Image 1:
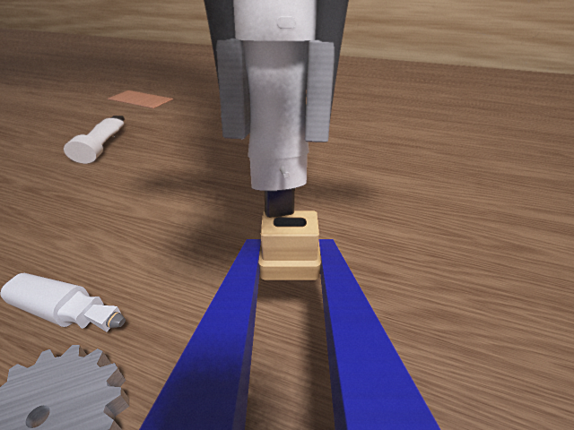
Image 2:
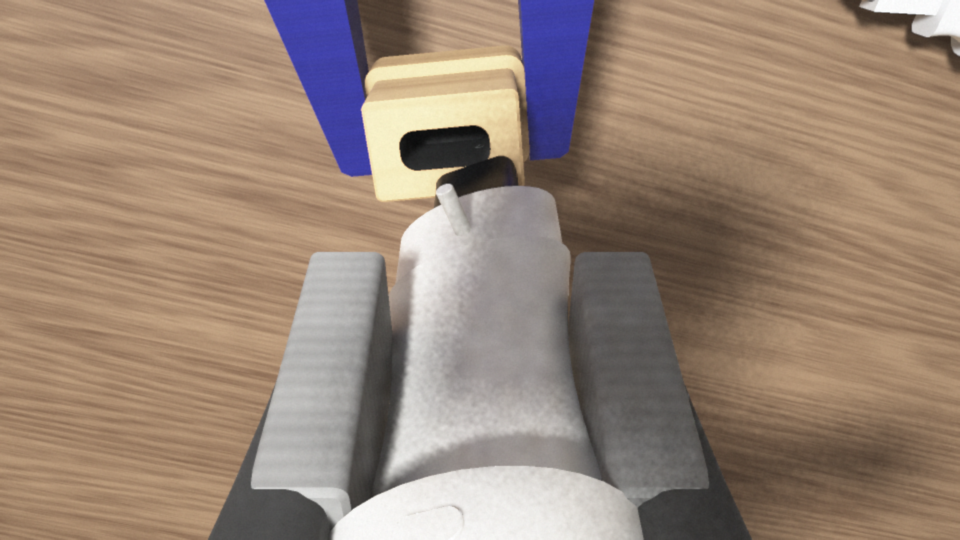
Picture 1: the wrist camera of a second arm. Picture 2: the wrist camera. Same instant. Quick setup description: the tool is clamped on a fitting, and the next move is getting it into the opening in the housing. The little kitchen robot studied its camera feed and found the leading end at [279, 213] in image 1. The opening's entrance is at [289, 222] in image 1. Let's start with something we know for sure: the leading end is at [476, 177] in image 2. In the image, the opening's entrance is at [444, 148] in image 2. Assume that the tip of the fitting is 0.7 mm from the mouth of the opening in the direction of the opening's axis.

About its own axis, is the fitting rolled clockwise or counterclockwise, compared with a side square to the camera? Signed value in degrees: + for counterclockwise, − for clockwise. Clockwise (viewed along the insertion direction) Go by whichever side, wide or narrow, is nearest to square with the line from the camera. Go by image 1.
13
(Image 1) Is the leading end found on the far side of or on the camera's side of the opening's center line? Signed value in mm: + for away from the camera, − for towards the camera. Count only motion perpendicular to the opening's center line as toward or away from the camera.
4.4
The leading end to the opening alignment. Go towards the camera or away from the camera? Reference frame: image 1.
Towards
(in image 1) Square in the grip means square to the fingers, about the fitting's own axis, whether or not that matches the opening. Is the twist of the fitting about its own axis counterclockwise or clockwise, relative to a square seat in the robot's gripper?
Counterclockwise
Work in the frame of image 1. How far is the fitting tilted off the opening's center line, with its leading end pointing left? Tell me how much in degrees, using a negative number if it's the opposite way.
1
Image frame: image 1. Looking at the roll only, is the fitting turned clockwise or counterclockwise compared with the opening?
Counterclockwise
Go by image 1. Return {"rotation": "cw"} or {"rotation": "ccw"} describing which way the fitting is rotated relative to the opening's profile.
{"rotation": "ccw"}
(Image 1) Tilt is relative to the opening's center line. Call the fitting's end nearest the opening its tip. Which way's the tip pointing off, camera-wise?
Toward the camera.
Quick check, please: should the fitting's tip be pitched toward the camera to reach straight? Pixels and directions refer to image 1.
No
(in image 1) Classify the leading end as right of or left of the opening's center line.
Left
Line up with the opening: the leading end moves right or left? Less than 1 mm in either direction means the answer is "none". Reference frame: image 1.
Right
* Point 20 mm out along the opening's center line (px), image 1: [289, 175]
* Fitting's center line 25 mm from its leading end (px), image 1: [279, 149]
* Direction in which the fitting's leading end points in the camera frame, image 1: [-0.01, 0.86, 0.51]
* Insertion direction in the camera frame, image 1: [0.00, 0.77, 0.64]
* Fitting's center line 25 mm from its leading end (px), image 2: [477, 289]
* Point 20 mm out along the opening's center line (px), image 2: [437, 203]
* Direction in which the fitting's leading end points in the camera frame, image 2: [-0.01, -0.58, 0.81]
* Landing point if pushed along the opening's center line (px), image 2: [476, 176]
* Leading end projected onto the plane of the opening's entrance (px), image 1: [279, 214]
